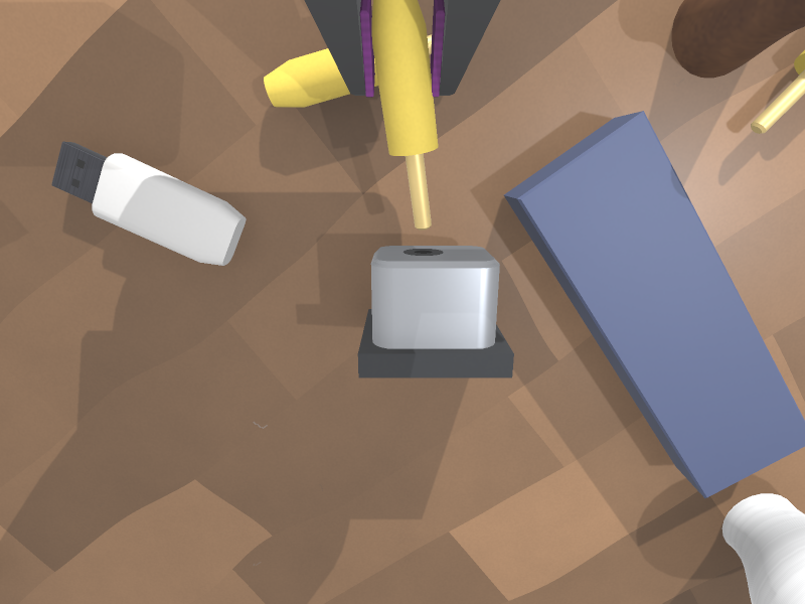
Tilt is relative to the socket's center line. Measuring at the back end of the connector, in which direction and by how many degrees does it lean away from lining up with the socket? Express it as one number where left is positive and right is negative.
+8°

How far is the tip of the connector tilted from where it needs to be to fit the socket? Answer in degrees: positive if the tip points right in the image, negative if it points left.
+8°

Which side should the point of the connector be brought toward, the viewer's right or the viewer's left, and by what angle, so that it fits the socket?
The viewer's left, 8°

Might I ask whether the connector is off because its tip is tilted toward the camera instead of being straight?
No

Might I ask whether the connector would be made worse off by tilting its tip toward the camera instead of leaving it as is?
No

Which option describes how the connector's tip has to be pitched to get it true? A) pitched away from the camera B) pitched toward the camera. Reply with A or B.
B
